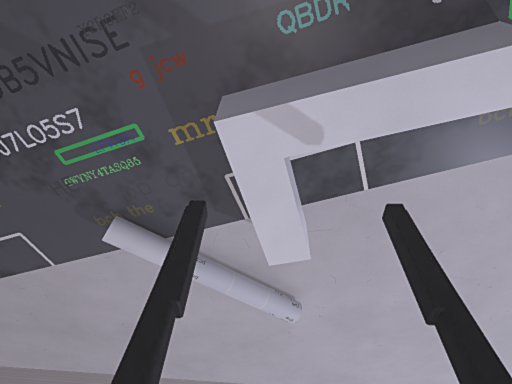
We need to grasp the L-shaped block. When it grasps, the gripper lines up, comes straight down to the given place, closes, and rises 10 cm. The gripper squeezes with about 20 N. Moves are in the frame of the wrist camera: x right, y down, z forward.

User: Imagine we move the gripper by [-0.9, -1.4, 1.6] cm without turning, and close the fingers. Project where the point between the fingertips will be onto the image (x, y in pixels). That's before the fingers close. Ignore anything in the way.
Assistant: [269, 175]

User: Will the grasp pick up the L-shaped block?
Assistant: No.

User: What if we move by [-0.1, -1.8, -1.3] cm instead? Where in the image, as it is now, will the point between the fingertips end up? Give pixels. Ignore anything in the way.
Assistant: [295, 155]

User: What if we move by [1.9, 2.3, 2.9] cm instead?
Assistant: [328, 256]

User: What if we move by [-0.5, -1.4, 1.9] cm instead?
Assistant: [276, 175]
